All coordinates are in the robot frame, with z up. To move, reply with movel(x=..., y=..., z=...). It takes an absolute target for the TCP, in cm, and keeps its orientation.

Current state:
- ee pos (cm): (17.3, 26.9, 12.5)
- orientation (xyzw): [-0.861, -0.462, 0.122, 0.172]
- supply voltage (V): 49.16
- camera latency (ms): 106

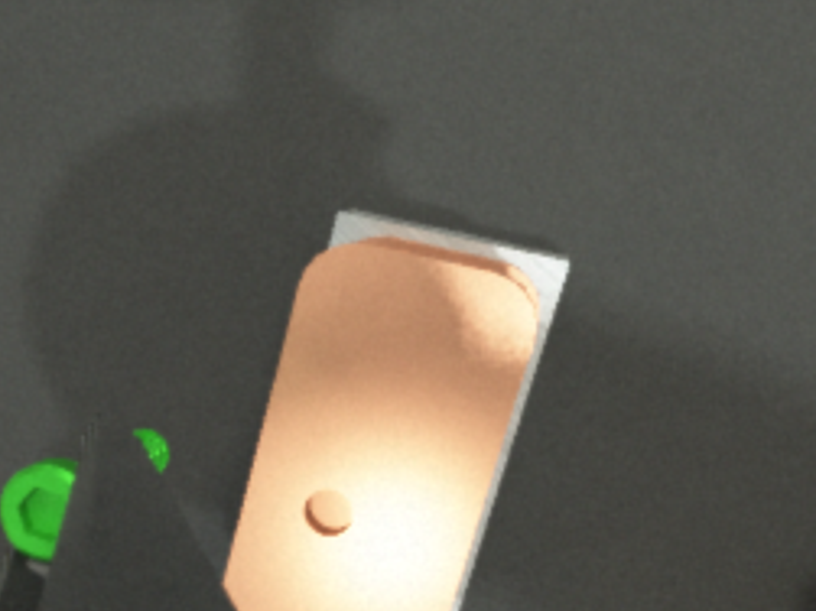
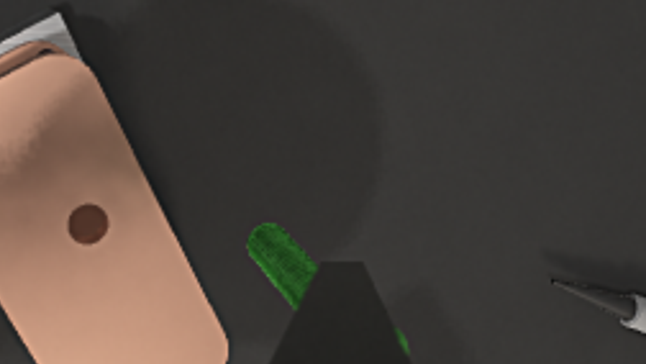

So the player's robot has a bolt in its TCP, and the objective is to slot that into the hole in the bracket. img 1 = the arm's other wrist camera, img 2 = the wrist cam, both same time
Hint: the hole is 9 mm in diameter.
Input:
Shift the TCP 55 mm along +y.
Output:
movel(x=17.3, y=32.4, z=12.5)
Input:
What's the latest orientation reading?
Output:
[-0.861, -0.462, 0.122, 0.172]
